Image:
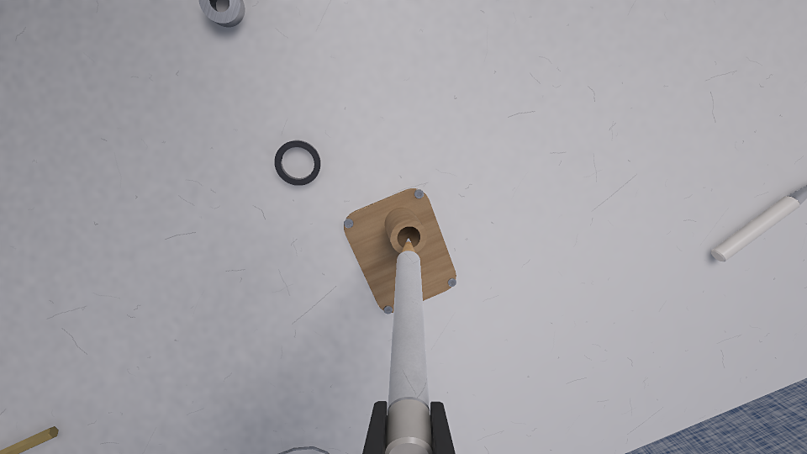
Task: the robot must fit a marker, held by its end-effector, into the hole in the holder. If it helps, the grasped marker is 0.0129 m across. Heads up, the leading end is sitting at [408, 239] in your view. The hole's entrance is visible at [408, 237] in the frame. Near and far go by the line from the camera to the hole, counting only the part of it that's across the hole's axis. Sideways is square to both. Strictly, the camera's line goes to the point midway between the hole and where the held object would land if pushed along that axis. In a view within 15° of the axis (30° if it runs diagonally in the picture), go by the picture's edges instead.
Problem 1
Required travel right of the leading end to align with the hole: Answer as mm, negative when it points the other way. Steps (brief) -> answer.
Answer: Leading end at [408, 239], hole at [408, 237]
Gap along the axis ≈ 1.3 mm
Pushed straight in, it lands at [408, 238]
Its miss has a component of 1.3 px left
Scale that way ≈ 1.6 px/mm
Offset = 1.3 / 1.6 = 0.8 mm
Answer: 0.8
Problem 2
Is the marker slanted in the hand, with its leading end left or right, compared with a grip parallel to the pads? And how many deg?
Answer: 0°
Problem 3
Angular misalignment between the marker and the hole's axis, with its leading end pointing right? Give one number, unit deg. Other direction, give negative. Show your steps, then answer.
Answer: Leading end at [408, 239]
50 mm back along its center line: [408, 279]
If it were straight, that would be at [426, 272]
The difference has a component of 18.8 px left
At about 2.0 px/mm, that's 18.8 / 2.0 = 9.4 mm
Its tail end leans asin(9.4 / 50) = 11° that way, so its leading end points right
Answer: 11
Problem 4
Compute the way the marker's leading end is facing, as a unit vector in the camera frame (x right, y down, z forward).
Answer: [0.01, -0.37, 0.93]
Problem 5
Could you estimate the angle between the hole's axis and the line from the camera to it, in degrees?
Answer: 22
